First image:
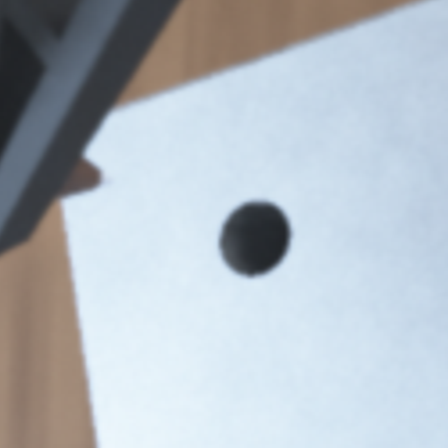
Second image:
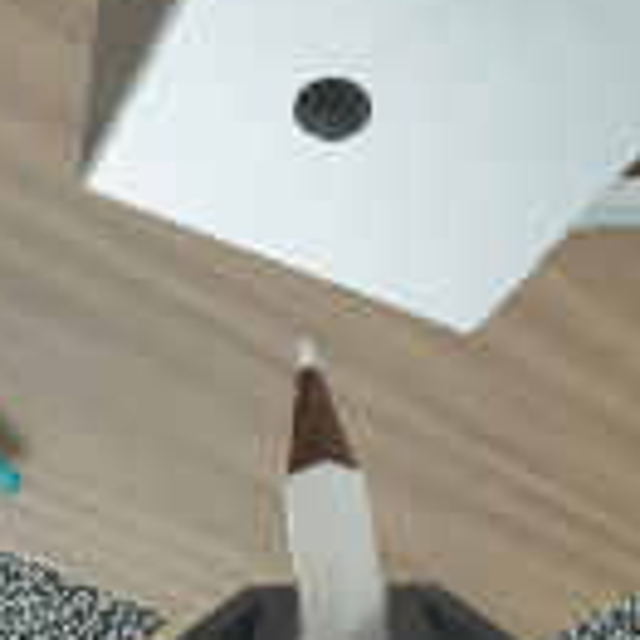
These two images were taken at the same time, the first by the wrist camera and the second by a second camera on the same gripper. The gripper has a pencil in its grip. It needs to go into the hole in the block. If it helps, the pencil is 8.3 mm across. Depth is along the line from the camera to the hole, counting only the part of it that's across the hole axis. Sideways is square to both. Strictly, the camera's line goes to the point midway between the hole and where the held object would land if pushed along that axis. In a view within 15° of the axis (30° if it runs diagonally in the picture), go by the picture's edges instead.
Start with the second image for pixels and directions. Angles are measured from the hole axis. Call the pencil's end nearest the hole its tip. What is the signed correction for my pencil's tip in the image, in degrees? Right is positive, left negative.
6°

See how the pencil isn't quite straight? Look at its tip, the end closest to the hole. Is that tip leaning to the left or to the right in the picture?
Left

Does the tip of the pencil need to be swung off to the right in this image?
Yes.

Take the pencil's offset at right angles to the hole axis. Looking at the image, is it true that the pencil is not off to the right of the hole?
Yes
